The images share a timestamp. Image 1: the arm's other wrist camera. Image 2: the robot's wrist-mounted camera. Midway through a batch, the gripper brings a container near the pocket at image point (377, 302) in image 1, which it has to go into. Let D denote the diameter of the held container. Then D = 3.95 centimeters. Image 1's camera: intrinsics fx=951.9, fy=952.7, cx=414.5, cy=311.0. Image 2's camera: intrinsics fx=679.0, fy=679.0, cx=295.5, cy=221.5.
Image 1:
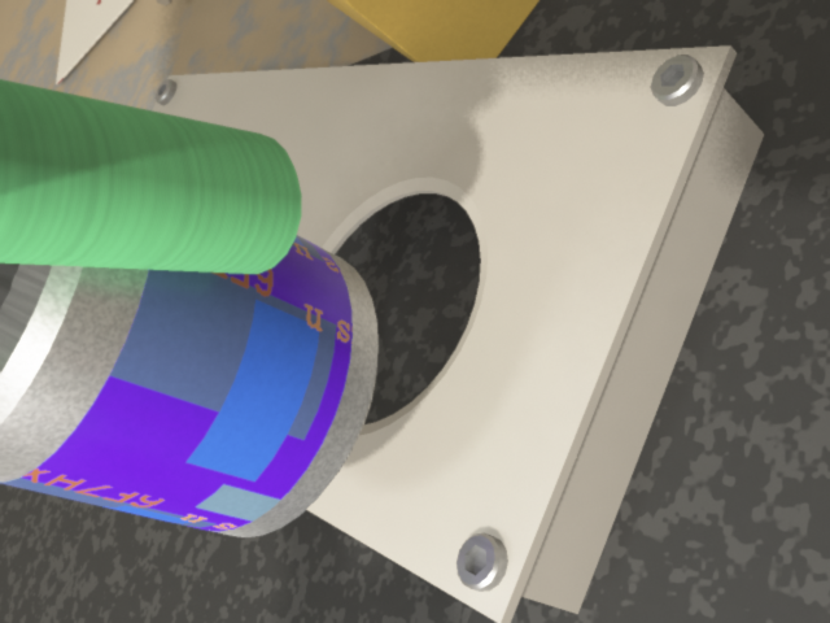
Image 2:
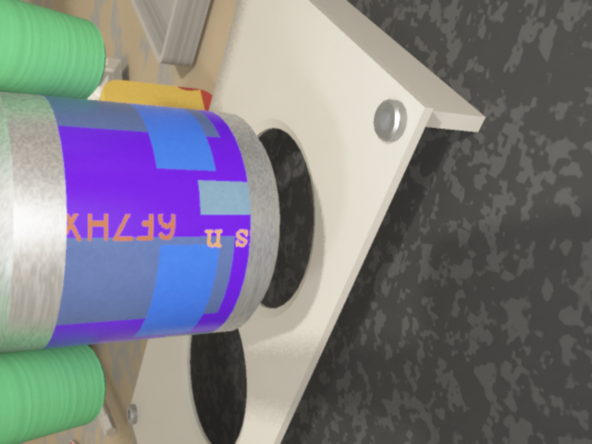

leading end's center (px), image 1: (284, 392)
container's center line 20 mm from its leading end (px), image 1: (158, 346)
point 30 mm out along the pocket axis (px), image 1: (229, 220)
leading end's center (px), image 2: (230, 221)
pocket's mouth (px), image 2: (264, 218)
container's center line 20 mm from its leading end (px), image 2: (123, 221)
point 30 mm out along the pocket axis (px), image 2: (133, 216)
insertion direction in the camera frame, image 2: [0.87, 0.01, 0.49]
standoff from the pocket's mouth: 19 mm
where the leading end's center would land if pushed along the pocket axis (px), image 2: (317, 222)
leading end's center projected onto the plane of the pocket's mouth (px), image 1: (379, 433)

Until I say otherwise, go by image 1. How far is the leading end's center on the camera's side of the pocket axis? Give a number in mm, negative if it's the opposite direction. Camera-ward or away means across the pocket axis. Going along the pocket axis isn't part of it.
14

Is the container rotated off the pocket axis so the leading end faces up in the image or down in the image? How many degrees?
2.2° up

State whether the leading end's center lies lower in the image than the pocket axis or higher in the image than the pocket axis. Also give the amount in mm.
18 mm lower

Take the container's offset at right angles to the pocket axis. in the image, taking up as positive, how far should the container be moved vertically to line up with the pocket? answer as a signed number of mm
+18 mm

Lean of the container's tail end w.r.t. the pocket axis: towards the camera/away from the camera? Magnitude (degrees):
1.2° towards
